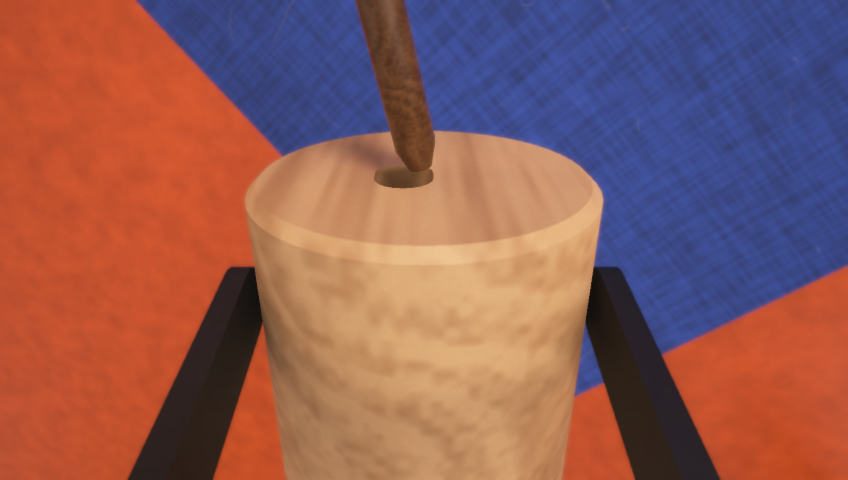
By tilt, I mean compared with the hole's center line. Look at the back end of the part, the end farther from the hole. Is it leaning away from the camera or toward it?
Toward it
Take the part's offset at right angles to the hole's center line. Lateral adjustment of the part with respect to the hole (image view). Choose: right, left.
Left
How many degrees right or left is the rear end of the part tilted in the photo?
12° left.
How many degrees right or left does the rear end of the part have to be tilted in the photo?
12° right.
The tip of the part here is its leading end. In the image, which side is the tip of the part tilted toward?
Right
